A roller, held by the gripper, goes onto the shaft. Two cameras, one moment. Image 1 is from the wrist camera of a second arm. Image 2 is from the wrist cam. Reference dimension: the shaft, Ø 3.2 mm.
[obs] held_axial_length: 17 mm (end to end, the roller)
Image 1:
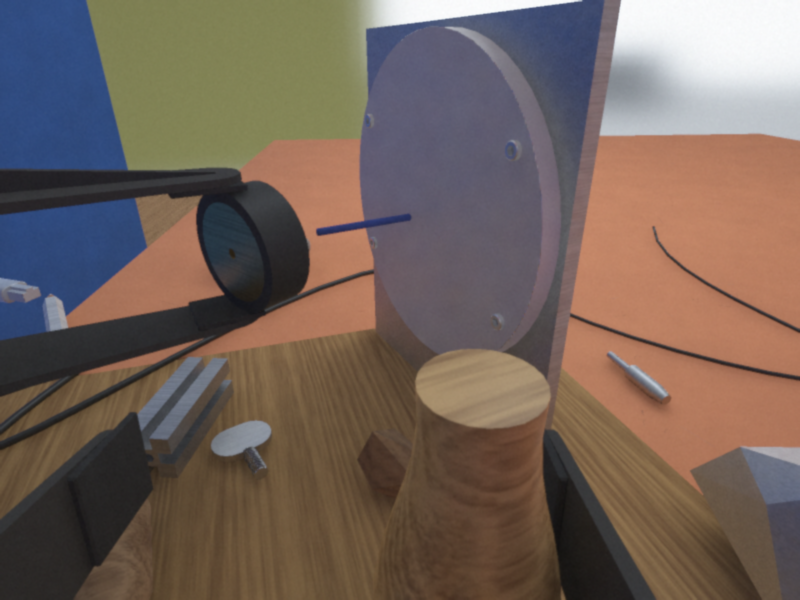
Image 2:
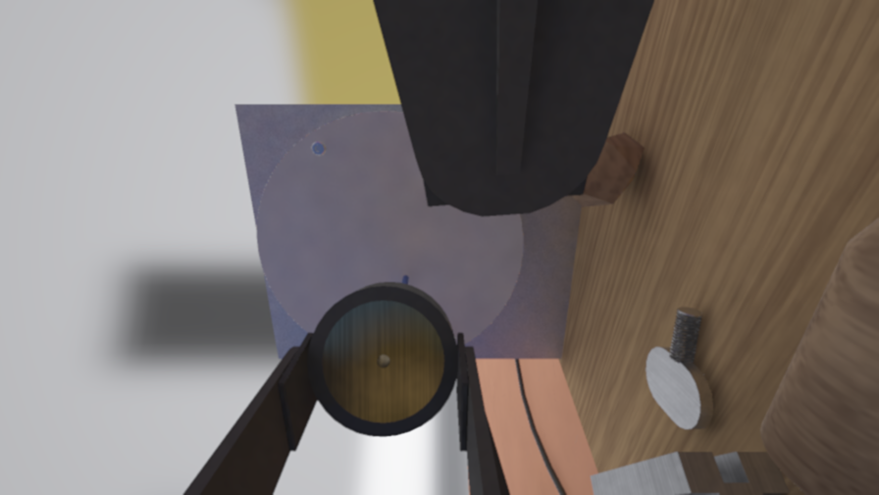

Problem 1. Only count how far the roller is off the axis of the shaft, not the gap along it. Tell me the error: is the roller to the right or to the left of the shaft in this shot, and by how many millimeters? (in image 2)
To the left, 1 millimeter

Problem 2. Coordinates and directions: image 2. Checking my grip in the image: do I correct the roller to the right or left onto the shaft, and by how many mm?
Right, 1 mm

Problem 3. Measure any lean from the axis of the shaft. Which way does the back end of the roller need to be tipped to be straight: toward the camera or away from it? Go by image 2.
The back end needs to be tipped away from the camera.

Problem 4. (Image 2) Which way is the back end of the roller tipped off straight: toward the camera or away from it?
The back end is tipped toward the camera.

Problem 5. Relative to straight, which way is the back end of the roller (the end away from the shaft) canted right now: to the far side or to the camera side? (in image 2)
Camera side

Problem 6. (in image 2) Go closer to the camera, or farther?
Farther.

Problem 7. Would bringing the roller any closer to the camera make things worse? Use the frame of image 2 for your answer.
Yes
